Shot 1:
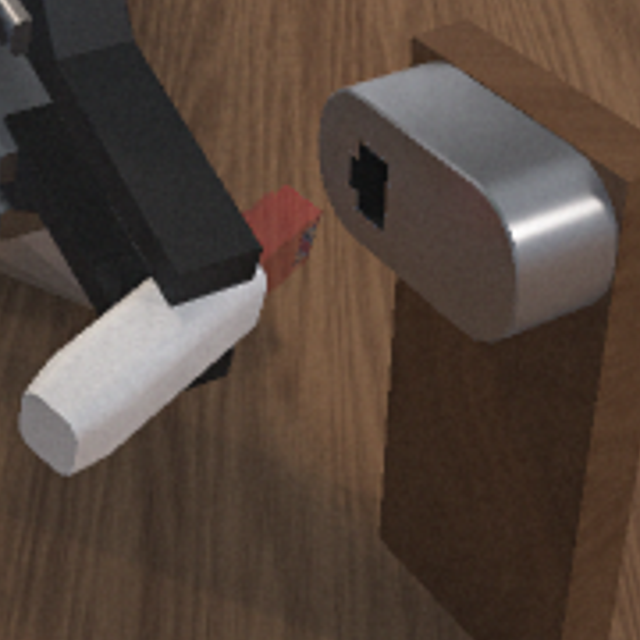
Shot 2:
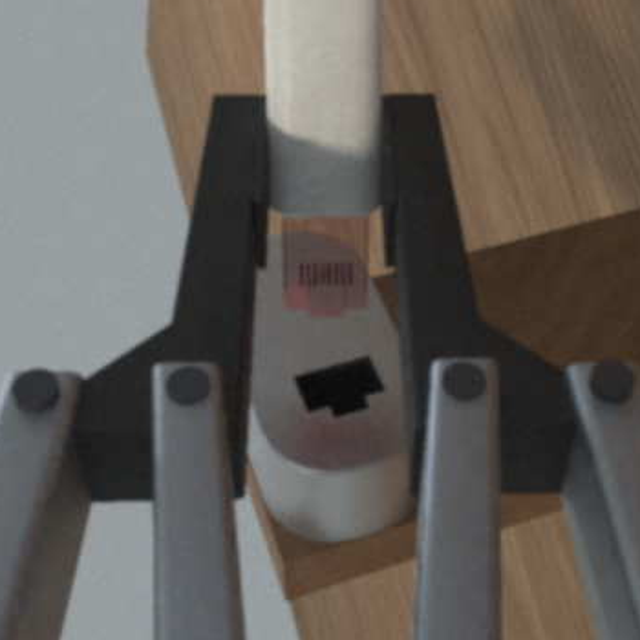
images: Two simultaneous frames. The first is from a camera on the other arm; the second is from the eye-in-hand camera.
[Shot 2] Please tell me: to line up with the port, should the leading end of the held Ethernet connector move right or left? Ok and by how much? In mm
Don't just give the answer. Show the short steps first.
Tip at [326, 299], port at [339, 383]
Gap along the axis ≈ 15.5 mm
Pushed straight in, it lands at [327, 368]
Its miss has a component of 12.0 px left
Scale that way ≈ 6.68 px/mm
Offset = 12.0 / 6.68 = 1.8 mm
Answer: right, 1.8 mm

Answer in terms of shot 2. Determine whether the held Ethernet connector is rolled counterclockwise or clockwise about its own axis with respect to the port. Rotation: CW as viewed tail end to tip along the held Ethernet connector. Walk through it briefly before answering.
Across its tip, its midline runs from [285, 299] to [366, 298]
Matched to the port, that would run from [286, 305] to [364, 292]
So it's rolled about 18° clockwise
Answer: clockwise

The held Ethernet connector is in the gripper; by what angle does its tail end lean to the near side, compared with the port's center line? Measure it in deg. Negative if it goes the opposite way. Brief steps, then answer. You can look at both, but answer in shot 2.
If it were straight, the held Ethernet connector would be seen about 42° from end-on
It's seen about 62° from end-on
Its tail end leans 62 - 42 = 20° to the far side, so its tip points to the near side
Answer: -20

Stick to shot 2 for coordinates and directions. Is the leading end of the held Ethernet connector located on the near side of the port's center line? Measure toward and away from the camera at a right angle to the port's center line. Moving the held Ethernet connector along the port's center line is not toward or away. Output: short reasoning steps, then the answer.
Shot 2: tip at [326, 299], port at [339, 383]
Shot 1: tip at [297, 222], port at [371, 187]
Let g be the gap along the axis, d the offset away from shot 2's camera, and s the offset to the right in shot 2
s ≈ -1.8 mm
In shot 2 it looks 11.8 mm out along the axis: 0.62 g + 0.79 d + 0.01 s = 11.8
In shot 1 it looks 11.9 mm out along the axis: 0.86 g - 0.27 d + 0.42 s = 11.9
Solving: g = 15.6 mm, d = 2.7 mm
Answer: no
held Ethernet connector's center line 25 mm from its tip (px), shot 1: [185, 317]
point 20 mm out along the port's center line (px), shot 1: [259, 224]
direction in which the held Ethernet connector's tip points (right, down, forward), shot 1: [0.66, -0.48, 0.58]
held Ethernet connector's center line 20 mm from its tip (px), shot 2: [324, 167]
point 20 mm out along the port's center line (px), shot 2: [338, 292]
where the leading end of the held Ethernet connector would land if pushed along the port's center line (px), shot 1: [384, 192]

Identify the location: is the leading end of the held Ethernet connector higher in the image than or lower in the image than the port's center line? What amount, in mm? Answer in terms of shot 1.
lower, 1.5 mm

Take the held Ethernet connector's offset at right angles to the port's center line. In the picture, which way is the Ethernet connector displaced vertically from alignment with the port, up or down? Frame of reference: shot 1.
Down
